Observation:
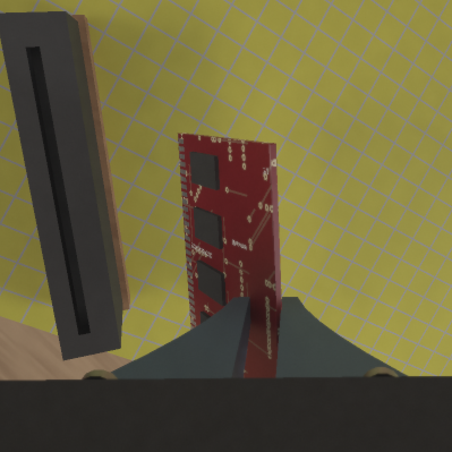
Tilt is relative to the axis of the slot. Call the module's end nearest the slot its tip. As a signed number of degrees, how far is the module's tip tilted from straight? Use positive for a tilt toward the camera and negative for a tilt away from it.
-5°

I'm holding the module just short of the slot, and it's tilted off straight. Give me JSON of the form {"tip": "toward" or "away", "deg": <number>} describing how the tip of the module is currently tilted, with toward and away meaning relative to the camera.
{"tip": "away", "deg": 5}

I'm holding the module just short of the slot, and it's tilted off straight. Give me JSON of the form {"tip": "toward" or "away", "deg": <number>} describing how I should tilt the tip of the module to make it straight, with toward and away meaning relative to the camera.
{"tip": "toward", "deg": 5}

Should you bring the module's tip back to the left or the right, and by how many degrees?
The right, 17°

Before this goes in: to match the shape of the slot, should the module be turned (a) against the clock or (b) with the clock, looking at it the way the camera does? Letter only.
a

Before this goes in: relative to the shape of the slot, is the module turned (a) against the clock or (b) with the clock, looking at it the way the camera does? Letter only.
b

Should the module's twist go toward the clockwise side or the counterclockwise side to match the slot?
counterclockwise

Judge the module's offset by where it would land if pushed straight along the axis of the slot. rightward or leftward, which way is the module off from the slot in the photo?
rightward

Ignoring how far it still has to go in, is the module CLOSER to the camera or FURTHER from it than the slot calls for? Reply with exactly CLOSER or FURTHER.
FURTHER

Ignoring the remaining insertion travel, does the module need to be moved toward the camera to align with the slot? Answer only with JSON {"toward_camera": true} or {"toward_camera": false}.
{"toward_camera": true}

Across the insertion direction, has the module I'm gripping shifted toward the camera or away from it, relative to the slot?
It has shifted away from the camera.
